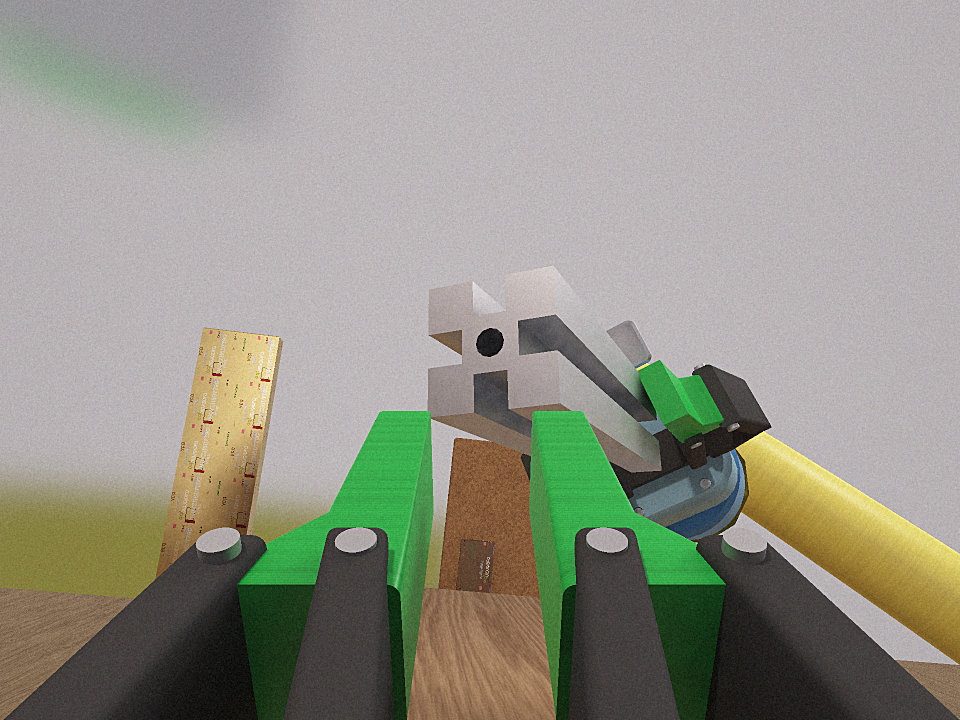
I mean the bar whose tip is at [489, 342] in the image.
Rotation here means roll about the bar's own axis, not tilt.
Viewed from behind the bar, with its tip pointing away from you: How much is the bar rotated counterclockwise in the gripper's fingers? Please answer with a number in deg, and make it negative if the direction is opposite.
+21
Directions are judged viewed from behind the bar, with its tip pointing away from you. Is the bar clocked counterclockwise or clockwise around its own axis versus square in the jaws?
Counterclockwise
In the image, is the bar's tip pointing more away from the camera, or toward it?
Toward
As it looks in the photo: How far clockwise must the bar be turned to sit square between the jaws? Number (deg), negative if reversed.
-21
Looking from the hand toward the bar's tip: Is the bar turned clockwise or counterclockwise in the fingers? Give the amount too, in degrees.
Counterclockwise, 21 degrees
